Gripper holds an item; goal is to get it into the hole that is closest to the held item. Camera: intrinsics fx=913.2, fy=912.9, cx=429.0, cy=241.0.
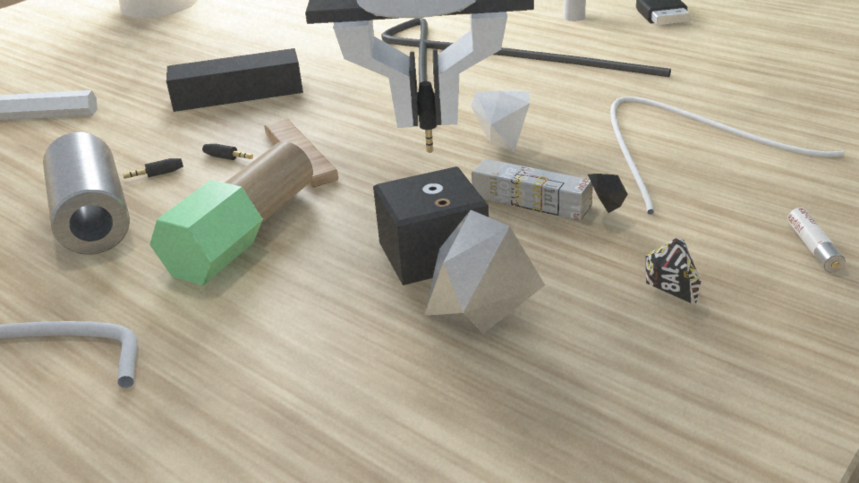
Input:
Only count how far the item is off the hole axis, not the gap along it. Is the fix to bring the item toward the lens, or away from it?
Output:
Toward the lens, 2.2 mm.
